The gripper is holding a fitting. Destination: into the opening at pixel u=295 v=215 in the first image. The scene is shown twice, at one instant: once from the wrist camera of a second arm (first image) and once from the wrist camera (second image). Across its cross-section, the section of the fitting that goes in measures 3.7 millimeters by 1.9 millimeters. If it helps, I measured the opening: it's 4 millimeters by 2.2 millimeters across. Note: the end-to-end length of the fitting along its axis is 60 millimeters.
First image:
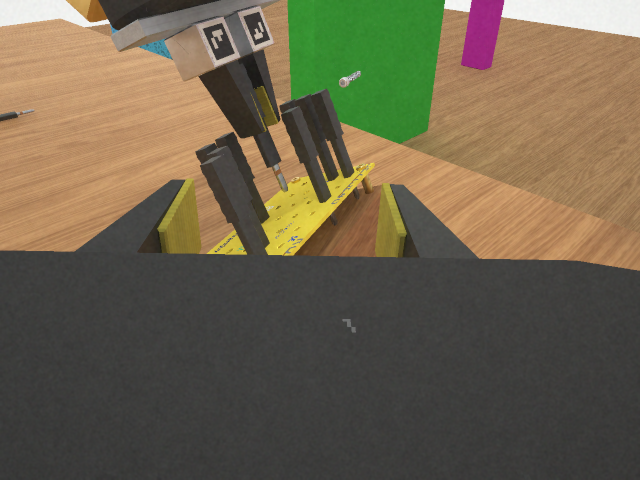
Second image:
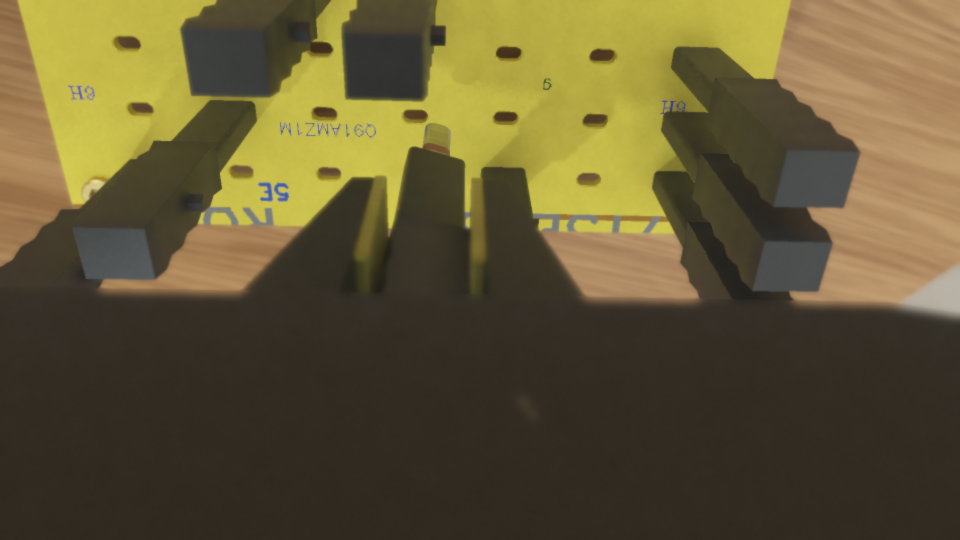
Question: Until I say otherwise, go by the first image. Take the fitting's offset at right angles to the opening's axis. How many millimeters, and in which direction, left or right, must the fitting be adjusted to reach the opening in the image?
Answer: 1 mm, left
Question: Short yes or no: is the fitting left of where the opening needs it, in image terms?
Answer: No
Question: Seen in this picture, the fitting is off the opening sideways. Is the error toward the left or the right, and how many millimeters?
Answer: Toward the right, 1 mm
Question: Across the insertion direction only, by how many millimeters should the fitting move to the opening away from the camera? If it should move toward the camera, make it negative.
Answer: -5 mm
